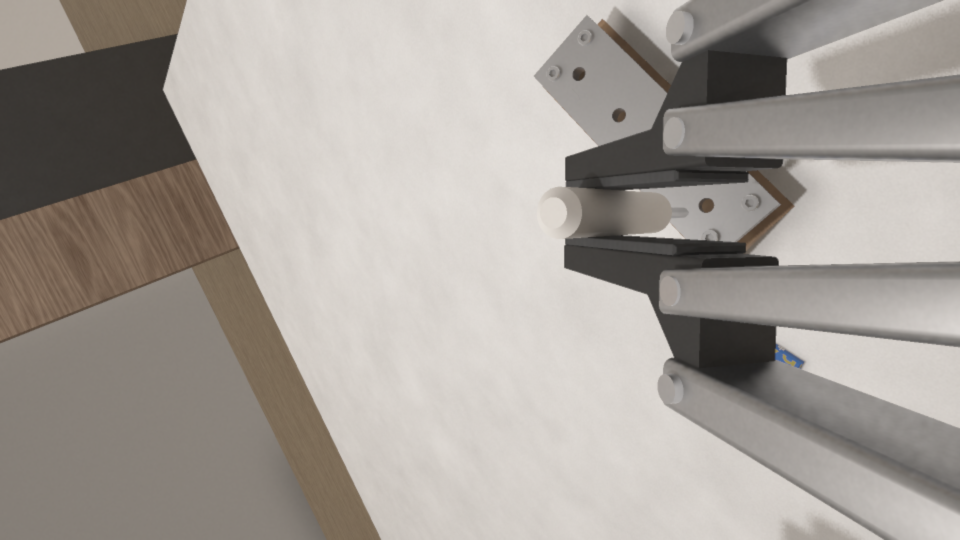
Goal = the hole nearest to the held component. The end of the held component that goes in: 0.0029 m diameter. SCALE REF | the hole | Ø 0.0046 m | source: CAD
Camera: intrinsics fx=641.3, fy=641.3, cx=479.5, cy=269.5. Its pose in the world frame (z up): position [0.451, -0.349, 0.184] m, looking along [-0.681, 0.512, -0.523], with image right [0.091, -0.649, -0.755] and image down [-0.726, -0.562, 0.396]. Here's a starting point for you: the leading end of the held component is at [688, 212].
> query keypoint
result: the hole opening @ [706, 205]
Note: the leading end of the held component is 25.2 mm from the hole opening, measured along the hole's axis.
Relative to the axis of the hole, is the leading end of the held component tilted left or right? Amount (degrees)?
right, 9°

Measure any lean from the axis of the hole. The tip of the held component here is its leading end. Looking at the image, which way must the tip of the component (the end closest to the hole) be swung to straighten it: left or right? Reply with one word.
left

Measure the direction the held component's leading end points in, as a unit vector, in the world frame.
[-0.43, 0.04, -0.90]

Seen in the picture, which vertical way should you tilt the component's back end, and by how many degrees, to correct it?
Up, 2°

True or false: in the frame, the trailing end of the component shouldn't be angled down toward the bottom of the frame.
True

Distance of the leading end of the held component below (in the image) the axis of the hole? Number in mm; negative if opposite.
+3.2

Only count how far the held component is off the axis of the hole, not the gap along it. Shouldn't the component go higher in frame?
Yes

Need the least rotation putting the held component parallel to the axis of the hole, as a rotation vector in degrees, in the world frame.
[6, 7, -3]

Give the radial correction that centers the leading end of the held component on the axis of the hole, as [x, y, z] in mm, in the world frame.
[2.6, 1.3, -1.4]
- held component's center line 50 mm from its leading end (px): [602, 212]
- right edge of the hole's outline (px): [714, 205]
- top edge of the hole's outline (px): [706, 197]
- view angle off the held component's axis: 20°
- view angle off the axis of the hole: 10°
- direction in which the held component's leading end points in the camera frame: [0.61, -0.07, 0.79]
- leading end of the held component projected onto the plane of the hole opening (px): [704, 215]
